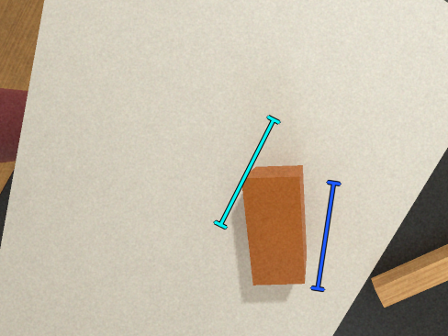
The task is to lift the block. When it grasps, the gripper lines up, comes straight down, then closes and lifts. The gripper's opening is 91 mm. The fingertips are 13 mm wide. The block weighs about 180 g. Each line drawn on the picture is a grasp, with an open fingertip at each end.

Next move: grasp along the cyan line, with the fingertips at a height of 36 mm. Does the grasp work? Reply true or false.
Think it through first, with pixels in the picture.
Open fingertips: [220, 224] and [273, 119]
Way in: clear.
The fingers overlap it by 25 mm from their tips.
They meet a corner or a slope.
That's too steep for friction to hold.
Answer: false
